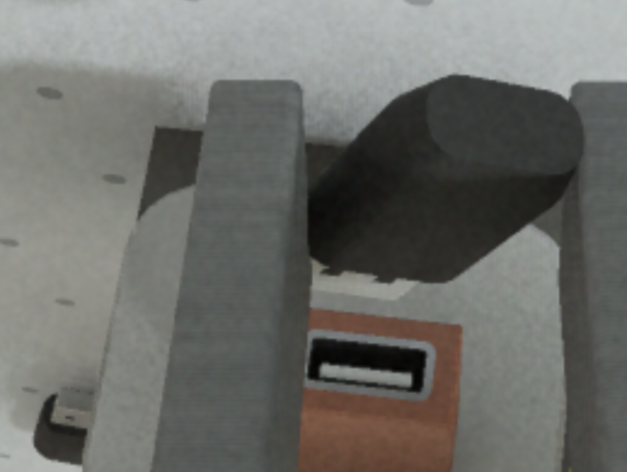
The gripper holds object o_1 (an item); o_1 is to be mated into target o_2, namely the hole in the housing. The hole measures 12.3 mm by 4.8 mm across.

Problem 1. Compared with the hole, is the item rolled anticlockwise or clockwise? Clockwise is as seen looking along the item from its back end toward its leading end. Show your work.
Across its leading end, its midline runs from x=278, y=262 to x=396, y=279
Matched to the hole, that would run from x=279, y=255 to x=395, y=286
So it's rolled about 7° anticlockwise
Answer: anticlockwise
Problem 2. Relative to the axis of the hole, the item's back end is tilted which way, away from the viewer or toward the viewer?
toward
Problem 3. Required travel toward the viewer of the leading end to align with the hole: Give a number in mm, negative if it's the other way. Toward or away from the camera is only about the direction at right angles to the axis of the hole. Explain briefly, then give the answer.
Leading end at x=338, y=271, hole at x=366, y=364
Gap along the axis ≈ 19.4 mm
Pushed straight in, it lands at x=346, y=337
Its miss has a component of 30.1 px away from the viewer
Scale that way ≈ 9.05 px/mm
Offset = 30.1 / 9.05 = 3.3 mm
Answer: 3.3
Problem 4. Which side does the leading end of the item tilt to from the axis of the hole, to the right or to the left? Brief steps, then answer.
Leading end at x=338, y=271
30 mm back along its center line: x=461, y=163
If it were straight, that would be at x=321, y=138
The difference has a component of 136.9 px to the right
At about 12.25 px/mm, that's 136.9 / 12.25 = 11.2 mm
Its back end leans asin(11.2 / 30) = 22° that way, so its leading end points to the left
Answer: left
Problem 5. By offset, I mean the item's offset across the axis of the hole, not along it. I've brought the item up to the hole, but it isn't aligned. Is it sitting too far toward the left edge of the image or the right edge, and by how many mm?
The left edge, 1.8 mm
